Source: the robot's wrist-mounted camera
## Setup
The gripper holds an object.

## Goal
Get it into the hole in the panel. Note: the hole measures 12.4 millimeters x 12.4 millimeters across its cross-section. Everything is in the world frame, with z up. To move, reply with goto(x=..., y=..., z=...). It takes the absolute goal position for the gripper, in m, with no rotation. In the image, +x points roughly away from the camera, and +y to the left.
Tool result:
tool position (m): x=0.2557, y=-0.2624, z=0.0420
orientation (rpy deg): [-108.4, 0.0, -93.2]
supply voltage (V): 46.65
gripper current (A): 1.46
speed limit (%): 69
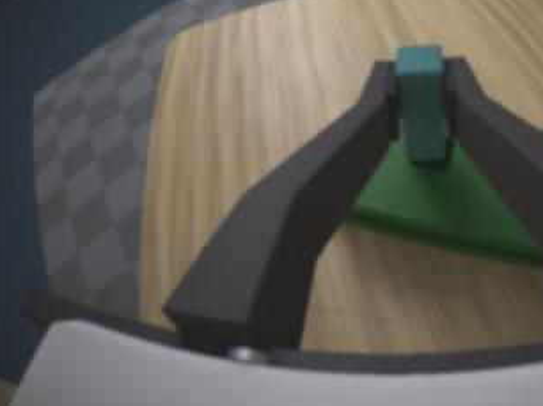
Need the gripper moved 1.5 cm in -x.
goto(x=0.2407, y=-0.2624, z=0.0420)
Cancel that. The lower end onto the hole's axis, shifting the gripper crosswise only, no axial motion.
goto(x=0.2547, y=-0.2645, z=0.0420)
